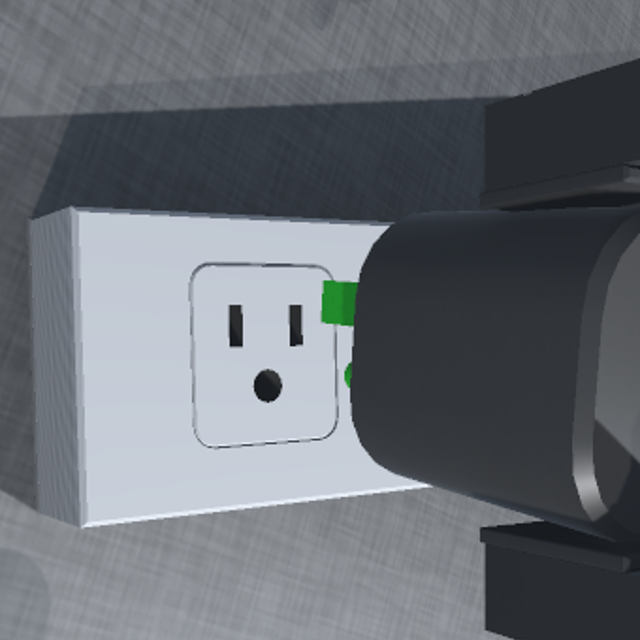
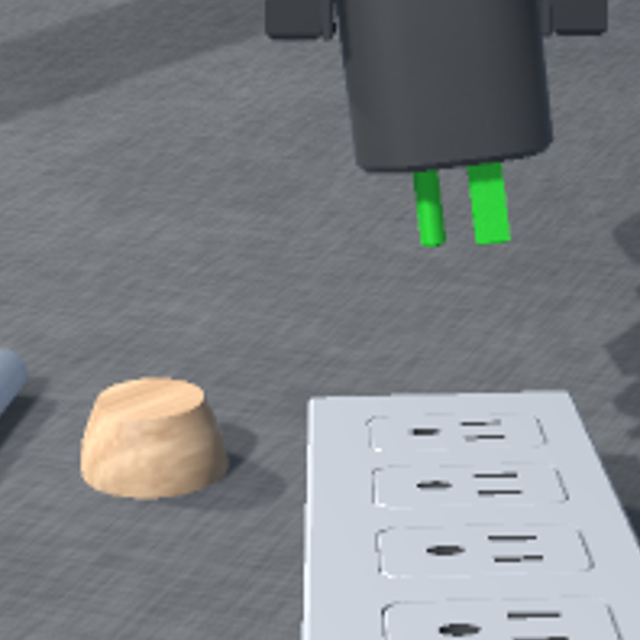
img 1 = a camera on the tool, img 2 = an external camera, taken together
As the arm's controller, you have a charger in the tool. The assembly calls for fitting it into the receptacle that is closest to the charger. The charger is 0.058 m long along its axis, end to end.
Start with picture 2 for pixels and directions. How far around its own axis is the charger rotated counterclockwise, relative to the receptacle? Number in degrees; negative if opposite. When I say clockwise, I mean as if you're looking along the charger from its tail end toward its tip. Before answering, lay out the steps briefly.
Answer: Across its tip, its midline runs from [421, 246] to [508, 236]
Matched to the receptacle, that would run from [421, 247] to [508, 236]
So it's rolled about 2° clockwise
=> -2

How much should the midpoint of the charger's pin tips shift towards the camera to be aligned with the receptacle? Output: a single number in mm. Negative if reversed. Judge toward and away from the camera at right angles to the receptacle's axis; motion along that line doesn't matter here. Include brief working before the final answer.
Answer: Picture 2: tip at [465, 241], receptacle at [455, 431]
Picture 1: tip at [357, 336], receptacle at [267, 353]
Let g be the gap along the axis, d the offset away from picture 2's camera, and s the offset to the right in picture 2
s ≈ 2.3 mm
In picture 2 it looks 35.2 mm out along the axis: 0.98 g + 0.21 d = 35.2
In picture 1 it looks 13.8 mm out along the axis: 0.5 g - 0.86 d + 0.03 s = 13.8
Solving: g = 35.0 mm, d = 4.4 mm
=> 4.4

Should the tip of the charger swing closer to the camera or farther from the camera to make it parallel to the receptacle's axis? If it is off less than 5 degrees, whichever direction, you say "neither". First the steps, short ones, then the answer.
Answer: If it were straight, the charger would be seen about 82° from end-on
It's seen about 81° from end-on
Its tail end leans 82 - 81 = 1° closer to the camera, so its tip points farther from the camera
=> neither

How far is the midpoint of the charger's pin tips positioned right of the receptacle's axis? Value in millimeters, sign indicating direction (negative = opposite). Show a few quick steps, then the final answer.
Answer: Tip at [465, 241], receptacle at [455, 431]
Gap along the axis ≈ 35.0 mm
Pushed straight in, it lands at [467, 425]
Its miss has a component of 12.0 px right
Scale that way ≈ 5.26 px/mm
Offset = 12.0 / 5.26 = 2.3 mm
=> 2.3

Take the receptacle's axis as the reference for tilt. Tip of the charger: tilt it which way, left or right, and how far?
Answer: 6° to the left
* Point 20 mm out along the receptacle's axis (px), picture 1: [327, 352]
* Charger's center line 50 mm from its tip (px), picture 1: [614, 371]
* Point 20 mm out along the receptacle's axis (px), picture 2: [454, 325]
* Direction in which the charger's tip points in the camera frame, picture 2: [0.12, 0.95, 0.28]
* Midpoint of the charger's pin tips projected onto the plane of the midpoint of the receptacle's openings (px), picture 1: [245, 340]
